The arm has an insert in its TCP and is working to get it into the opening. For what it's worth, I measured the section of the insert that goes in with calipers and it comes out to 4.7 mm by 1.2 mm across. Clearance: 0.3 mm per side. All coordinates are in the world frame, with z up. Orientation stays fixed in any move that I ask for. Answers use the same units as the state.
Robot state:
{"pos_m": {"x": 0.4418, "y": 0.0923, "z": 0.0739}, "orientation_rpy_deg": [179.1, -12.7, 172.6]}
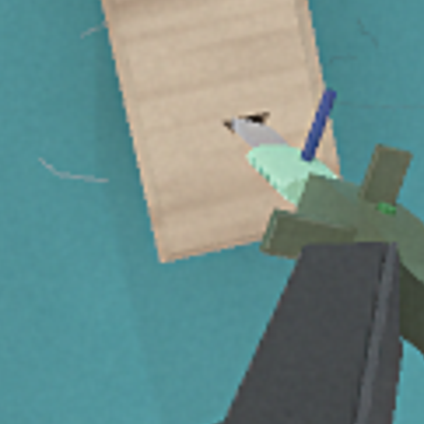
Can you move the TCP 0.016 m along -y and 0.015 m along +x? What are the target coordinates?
{"x": 0.4568, "y": 0.0763, "z": 0.0739}
